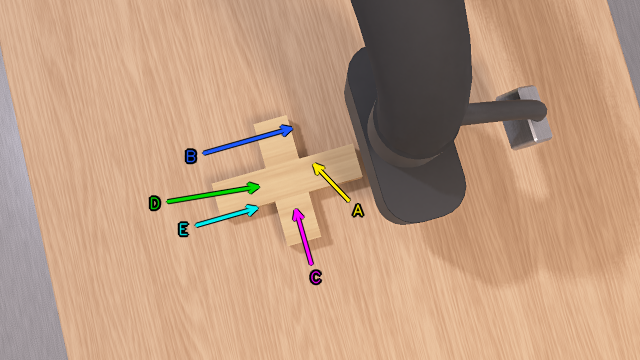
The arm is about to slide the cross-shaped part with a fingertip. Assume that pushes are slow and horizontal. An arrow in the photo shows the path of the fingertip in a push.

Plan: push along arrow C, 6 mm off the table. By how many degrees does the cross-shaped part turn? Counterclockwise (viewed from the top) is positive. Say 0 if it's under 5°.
0
